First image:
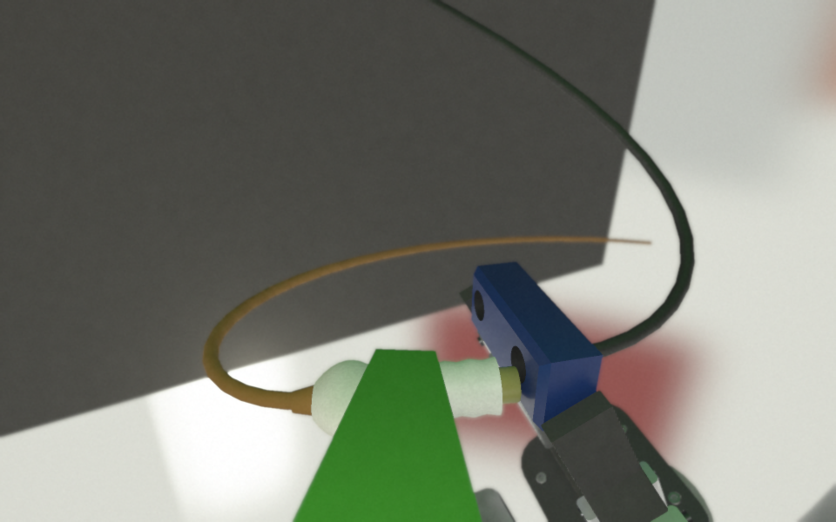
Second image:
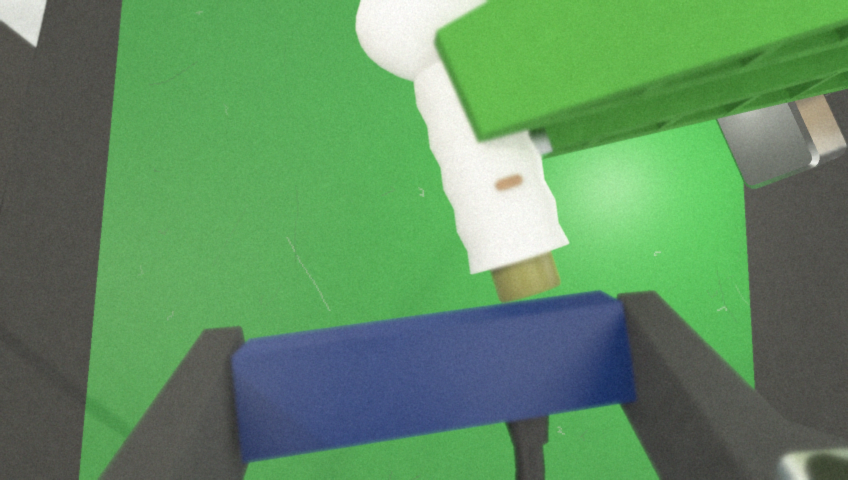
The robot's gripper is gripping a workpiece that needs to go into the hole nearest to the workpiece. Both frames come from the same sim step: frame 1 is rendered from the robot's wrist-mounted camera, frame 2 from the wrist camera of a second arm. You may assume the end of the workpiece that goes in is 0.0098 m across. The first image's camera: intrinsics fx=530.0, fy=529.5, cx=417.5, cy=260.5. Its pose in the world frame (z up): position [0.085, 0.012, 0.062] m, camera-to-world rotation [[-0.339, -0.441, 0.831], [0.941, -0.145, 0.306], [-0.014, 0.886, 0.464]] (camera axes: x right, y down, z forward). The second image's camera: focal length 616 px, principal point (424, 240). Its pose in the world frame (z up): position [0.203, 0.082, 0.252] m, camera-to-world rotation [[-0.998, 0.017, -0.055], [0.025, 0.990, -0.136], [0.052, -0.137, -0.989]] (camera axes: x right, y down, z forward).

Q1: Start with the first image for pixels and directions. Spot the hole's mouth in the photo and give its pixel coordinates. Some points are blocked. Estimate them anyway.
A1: (518, 364)

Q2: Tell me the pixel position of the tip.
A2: (517, 384)

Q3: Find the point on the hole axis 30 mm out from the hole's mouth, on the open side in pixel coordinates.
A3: (410, 381)

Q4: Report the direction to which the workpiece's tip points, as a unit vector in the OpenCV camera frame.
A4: [1.00, -0.07, 0.03]

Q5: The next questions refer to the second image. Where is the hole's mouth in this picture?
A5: (508, 302)

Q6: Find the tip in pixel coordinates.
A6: (530, 293)

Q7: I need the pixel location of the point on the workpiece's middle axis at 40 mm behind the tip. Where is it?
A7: (451, 48)

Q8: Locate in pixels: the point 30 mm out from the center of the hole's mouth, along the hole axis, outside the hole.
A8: (481, 122)

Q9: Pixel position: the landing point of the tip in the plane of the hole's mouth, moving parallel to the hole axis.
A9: (531, 299)

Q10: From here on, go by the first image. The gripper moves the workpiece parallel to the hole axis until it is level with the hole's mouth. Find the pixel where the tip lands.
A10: (520, 383)

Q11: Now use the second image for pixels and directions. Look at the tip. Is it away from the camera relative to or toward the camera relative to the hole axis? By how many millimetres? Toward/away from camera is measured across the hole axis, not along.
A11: toward, 3.8 mm

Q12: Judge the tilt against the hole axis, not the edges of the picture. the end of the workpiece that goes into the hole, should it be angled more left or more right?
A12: left

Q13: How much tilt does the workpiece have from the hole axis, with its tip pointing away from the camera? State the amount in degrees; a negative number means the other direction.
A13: 5.2

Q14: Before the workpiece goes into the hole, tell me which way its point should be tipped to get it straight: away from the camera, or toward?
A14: Toward
